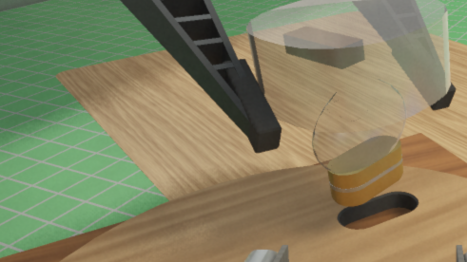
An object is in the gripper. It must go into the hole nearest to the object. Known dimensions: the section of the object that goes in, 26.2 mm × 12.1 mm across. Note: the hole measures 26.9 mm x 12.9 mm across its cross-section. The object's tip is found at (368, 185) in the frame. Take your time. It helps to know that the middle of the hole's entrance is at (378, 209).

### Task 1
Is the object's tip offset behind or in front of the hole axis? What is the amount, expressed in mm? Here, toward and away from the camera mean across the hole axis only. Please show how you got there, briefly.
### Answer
Leading end at (368, 185), hole at (378, 209)
Gap along the axis ≈ 11.9 mm
Pushed straight in, it lands at (370, 217)
Its miss has a component of 7.6 px toward the viewer
Scale that way ≈ 1.76 px/mm
Offset = 7.6 / 1.76 = 4.3 mm
Final answer: 4.3 mm in front
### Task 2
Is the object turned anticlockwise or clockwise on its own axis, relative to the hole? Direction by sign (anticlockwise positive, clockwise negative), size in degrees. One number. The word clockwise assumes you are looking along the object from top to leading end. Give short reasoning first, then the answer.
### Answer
Across its leading end, its midline runs from (339, 204) to (395, 168)
Matched to the hole, that would run from (333, 199) to (402, 171)
So it's rolled about 16° anticlockwise
Final answer: 16
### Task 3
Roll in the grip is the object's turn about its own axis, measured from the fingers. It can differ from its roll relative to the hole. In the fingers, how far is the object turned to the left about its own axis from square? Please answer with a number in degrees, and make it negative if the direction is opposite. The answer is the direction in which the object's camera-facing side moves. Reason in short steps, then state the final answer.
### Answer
Across its leading end, its midline runs from (339, 204) to (395, 168)
Square in the fingers, that would run from (333, 199) to (402, 171)
So it's rolled about 16° to the right
Final answer: -16
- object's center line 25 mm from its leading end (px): (360, 112)
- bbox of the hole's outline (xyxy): [339, 192, 416, 228]
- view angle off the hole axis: 56°
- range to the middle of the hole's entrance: 19.3 cm
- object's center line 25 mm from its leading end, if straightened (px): (365, 111)
